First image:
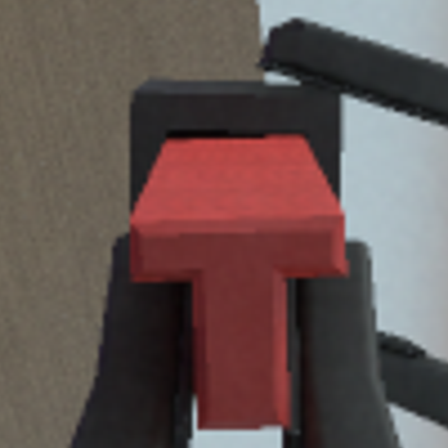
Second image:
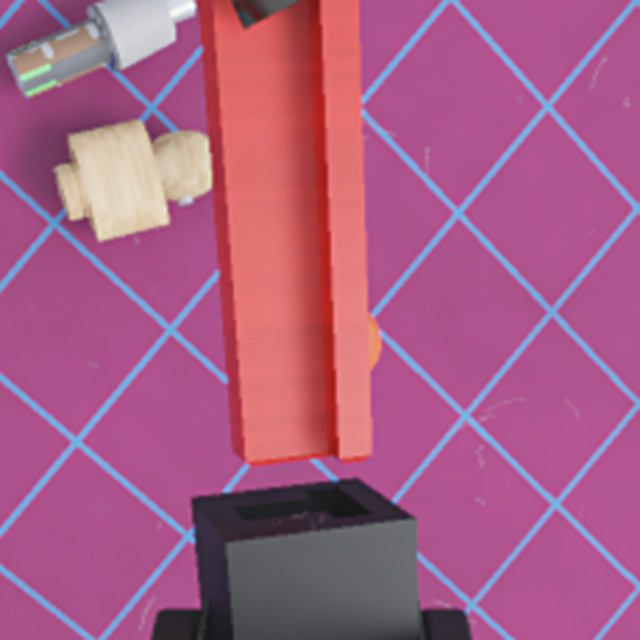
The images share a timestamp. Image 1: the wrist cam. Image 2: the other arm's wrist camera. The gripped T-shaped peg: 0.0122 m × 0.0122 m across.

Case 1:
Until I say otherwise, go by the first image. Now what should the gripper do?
Twist the gripped T-shaped peg 3 degrees clockwise, as seen from its rear end. Then guide it straight in.
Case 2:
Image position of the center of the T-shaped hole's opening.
[234, 200]
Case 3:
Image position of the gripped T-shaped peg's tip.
[236, 205]
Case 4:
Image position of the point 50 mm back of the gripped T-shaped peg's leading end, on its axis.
[239, 288]
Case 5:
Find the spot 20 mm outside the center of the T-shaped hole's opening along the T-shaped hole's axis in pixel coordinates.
[233, 225]
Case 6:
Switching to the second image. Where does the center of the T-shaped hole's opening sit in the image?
[297, 507]
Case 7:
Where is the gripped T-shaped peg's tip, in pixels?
[295, 456]
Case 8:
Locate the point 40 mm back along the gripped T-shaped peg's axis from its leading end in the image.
[272, 22]
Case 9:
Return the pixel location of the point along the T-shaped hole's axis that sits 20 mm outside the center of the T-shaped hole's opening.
[286, 311]
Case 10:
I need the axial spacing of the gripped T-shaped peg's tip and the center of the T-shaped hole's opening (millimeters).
5.4 mm
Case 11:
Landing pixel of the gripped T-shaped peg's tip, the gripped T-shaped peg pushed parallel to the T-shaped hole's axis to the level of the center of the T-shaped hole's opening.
[298, 507]
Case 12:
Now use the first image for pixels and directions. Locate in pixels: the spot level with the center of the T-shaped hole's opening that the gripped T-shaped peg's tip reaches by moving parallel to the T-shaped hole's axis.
[236, 199]
